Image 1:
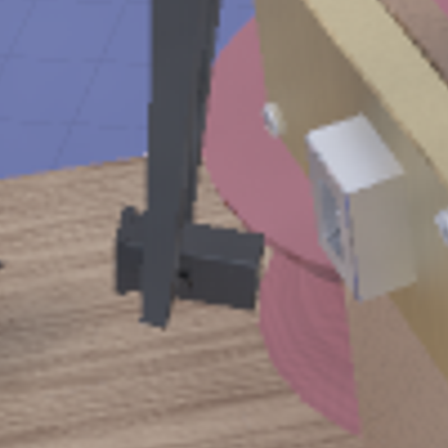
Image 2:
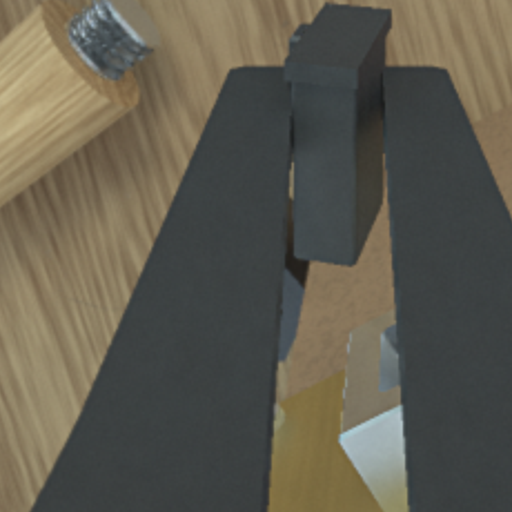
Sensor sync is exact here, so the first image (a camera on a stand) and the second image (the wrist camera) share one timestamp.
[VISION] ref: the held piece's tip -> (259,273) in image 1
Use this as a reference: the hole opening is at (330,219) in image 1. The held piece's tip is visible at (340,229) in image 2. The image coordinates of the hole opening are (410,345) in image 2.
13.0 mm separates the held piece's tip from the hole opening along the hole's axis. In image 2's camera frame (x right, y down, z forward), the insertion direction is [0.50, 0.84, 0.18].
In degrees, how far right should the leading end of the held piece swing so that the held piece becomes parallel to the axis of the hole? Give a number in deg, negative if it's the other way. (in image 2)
26.2
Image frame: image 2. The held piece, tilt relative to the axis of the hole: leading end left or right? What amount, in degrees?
left, 26.2 deg
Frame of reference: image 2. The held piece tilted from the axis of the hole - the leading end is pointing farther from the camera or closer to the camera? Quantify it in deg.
farther, 20.5 deg
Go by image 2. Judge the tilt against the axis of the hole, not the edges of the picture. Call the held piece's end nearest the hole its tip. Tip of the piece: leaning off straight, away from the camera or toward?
Away
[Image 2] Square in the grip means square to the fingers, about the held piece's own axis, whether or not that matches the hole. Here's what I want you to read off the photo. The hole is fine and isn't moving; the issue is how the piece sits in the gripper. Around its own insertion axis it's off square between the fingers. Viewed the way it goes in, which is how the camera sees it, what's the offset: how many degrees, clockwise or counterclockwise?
14.8 degrees clockwise
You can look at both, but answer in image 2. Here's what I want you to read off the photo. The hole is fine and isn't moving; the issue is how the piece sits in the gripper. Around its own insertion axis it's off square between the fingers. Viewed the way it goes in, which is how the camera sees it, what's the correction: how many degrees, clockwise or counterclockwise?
14.8 degrees counterclockwise
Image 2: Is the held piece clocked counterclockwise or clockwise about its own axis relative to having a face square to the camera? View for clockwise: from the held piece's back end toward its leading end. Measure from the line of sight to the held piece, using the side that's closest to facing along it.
clockwise
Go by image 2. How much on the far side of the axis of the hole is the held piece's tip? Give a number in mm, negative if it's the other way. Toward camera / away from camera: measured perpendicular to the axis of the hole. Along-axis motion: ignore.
4.8
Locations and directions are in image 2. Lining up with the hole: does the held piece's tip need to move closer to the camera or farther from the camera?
closer
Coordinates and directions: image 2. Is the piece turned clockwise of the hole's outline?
Yes.
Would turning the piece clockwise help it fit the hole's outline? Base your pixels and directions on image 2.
No.
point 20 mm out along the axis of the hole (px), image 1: (211,262)
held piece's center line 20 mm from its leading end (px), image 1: (133,252)
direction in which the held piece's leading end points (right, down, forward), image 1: [0.98, 0.17, -0.11]
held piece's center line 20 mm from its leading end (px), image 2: (340,56)
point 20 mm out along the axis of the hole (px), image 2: (311,184)
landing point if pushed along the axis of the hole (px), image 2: (401,329)
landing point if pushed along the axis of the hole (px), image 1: (336,246)
